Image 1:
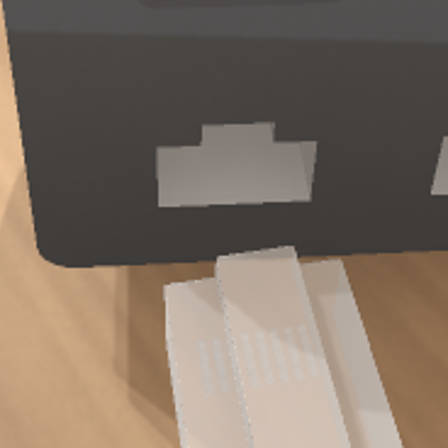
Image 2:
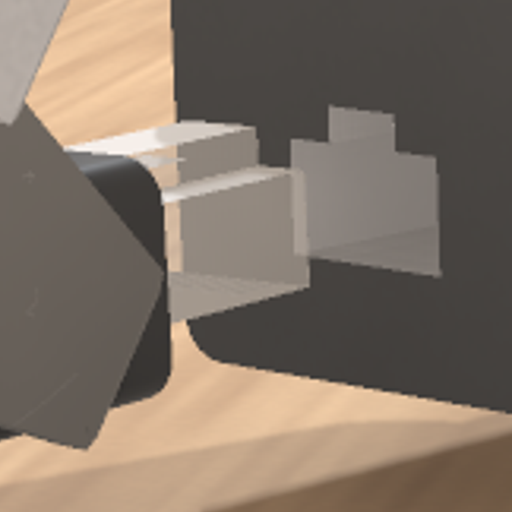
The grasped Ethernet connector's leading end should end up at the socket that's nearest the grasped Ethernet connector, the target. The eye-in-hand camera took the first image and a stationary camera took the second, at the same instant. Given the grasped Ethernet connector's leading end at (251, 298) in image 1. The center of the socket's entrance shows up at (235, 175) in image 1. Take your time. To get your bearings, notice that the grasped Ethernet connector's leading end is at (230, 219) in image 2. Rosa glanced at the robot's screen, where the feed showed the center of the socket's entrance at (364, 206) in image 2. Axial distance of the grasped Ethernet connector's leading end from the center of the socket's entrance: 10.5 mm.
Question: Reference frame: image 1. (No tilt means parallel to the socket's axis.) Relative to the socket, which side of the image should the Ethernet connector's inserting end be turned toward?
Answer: Right
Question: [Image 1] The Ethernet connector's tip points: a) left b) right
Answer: a
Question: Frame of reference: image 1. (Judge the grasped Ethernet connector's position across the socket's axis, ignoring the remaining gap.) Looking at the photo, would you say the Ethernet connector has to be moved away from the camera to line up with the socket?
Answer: Yes
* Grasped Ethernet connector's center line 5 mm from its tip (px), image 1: (268, 374)
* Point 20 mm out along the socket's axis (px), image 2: (101, 258)
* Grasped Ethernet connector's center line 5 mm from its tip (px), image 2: (170, 234)
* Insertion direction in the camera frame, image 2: [0.60, -0.17, 0.78]
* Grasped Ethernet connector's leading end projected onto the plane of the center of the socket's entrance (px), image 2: (363, 193)
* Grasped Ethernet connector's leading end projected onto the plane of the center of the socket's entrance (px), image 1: (236, 168)
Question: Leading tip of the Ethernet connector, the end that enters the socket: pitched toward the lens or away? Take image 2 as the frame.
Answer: Away
